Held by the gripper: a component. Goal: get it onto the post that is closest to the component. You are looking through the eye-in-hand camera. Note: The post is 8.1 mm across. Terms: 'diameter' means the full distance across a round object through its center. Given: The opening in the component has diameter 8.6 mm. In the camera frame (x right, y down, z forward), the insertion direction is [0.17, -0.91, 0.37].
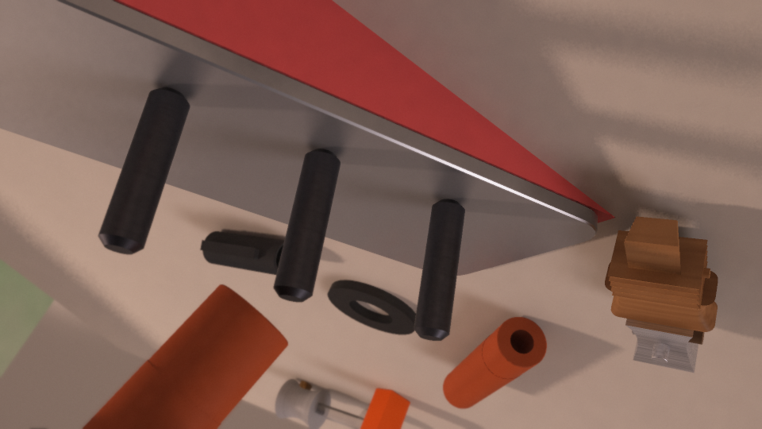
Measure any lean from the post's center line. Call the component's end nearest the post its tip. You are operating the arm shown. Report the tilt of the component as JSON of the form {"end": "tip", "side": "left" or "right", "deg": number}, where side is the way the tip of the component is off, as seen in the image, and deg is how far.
{"end": "tip", "side": "right", "deg": 29}
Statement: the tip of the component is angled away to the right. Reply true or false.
true
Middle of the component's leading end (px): (254, 314)
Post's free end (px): (291, 298)
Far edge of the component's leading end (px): (255, 320)
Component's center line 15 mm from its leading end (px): (200, 373)
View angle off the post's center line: 78°
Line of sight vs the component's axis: 84°
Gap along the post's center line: 0.004 m
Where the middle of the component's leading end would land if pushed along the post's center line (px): (260, 292)
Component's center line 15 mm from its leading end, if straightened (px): (235, 390)
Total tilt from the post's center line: 29°
